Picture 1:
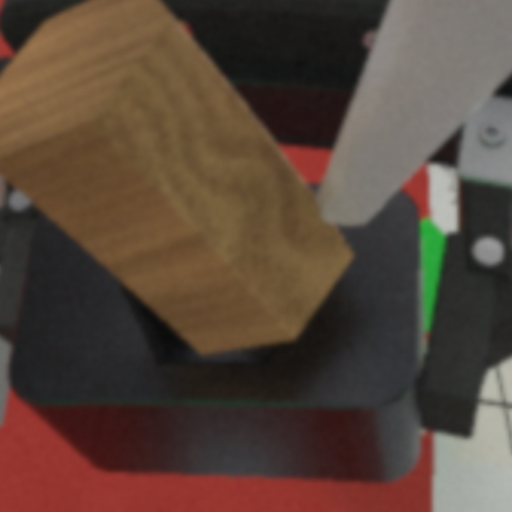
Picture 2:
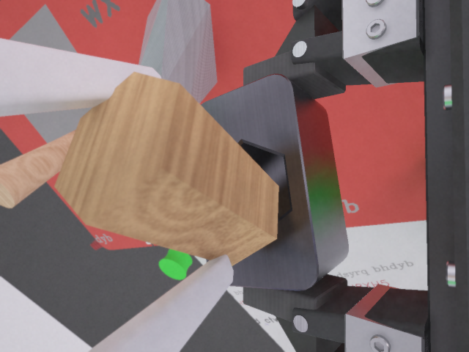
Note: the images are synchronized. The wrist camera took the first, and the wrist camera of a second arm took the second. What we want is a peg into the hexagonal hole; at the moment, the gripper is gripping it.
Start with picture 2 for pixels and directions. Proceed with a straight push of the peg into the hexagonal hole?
No. Swing the peg's tail end 20.2° toward the bottom of the picture and 5.6° further from the camera, pivoting on its leading end. Move the peg 7 mm toward the top of the picture and 1 mm nearer to the camera. Then slide it straight in.
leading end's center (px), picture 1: [260, 272]
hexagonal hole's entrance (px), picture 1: [220, 282]
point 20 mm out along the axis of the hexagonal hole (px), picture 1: [186, 208]
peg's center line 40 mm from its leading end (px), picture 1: [84, 85]
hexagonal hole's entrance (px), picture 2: [247, 189]
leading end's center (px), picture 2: [236, 213]
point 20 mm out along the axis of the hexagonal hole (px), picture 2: [203, 188]
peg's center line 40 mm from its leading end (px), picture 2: [130, 148]
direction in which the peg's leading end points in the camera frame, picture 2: [0.48, 0.39, 0.79]
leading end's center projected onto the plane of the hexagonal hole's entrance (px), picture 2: [246, 212]
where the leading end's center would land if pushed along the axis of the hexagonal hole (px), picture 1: [266, 290]

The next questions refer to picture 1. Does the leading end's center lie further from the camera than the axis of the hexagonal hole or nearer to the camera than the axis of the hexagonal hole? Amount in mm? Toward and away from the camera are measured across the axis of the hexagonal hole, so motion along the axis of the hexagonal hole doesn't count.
nearer, 4 mm

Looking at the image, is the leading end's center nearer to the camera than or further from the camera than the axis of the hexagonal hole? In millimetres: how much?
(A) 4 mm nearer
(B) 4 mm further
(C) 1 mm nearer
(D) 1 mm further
A
